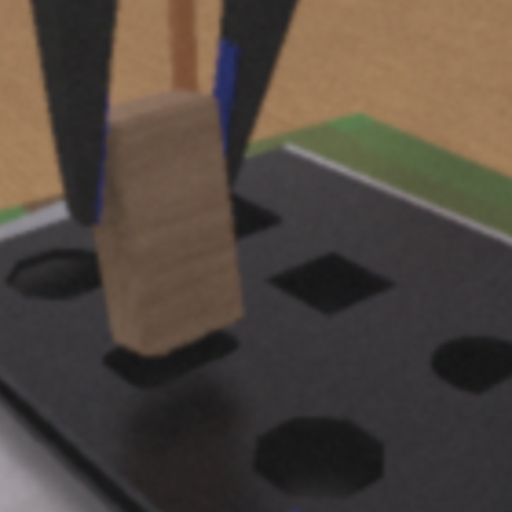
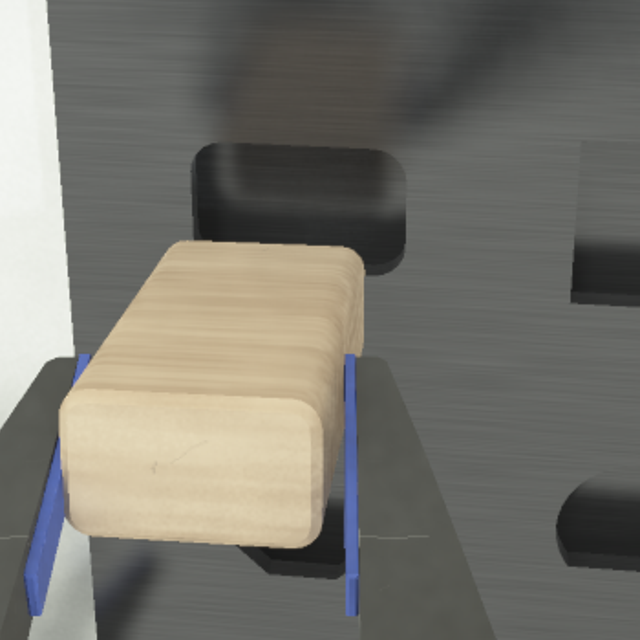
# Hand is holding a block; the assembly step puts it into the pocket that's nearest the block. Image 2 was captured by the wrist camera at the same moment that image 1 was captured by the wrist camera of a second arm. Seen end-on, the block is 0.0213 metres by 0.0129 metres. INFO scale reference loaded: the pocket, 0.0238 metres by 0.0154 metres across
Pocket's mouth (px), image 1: (171, 351)
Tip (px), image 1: (179, 330)
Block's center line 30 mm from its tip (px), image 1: (154, 163)
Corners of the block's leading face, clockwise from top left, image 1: (115, 341), (204, 304), (242, 319), (151, 358)
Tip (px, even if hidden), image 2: (265, 298)
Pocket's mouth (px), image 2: (298, 209)
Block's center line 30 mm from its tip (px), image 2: (211, 421)
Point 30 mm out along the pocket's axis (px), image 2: (251, 355)
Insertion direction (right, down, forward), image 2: [0.12, -0.37, 0.92]
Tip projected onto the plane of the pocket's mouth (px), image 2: (277, 260)
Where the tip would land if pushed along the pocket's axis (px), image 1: (181, 371)
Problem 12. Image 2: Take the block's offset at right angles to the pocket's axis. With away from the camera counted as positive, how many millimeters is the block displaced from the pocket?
6.9 mm
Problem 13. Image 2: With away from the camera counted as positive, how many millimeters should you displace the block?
-6.9 mm
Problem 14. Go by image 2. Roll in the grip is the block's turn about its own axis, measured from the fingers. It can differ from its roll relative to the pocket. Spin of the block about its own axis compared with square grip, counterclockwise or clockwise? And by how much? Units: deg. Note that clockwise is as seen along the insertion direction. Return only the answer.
Clockwise, 0.3 degrees
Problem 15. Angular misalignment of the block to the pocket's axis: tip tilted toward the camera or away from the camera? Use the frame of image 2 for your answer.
Away
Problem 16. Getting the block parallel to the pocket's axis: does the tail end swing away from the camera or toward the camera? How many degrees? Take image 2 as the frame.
Away, 8.9 degrees
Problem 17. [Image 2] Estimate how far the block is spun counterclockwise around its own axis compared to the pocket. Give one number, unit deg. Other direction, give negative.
0.7
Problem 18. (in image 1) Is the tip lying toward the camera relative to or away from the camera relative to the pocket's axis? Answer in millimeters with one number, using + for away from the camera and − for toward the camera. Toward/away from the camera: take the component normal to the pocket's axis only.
-6.7
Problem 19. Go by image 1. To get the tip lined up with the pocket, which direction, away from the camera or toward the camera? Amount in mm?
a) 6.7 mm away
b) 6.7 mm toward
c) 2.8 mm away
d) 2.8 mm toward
a
